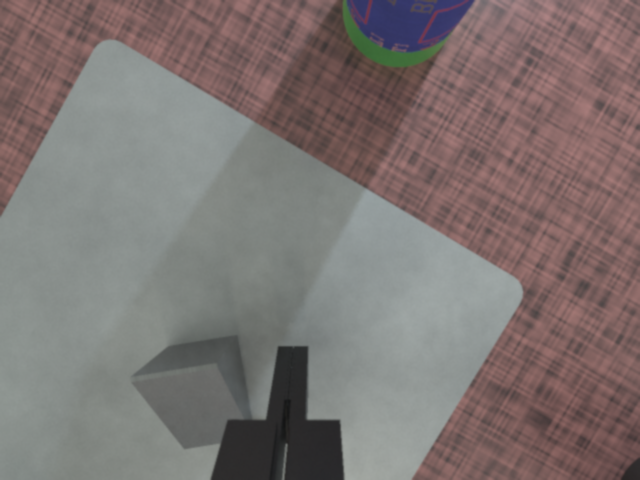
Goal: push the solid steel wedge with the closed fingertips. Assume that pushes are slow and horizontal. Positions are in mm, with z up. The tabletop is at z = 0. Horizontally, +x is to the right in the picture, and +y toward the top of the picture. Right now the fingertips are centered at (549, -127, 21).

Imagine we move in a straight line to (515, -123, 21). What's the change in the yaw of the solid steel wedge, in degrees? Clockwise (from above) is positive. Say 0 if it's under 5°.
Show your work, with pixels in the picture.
The push goes from (293, 366) to (215, 357).
In the picture, it goes mostly left.
The center of mass is at (201, 387). Projected to the push's height, it's at (195, 396).
The push's line passes above the center of mass.
Pushing left, above the center of mass, turns it counterclockwise.
Answer: -14

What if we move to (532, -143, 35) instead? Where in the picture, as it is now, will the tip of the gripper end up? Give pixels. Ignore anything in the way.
(248, 419)

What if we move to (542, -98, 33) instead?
(273, 306)

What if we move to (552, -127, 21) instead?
(299, 366)

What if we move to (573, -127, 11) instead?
(346, 358)
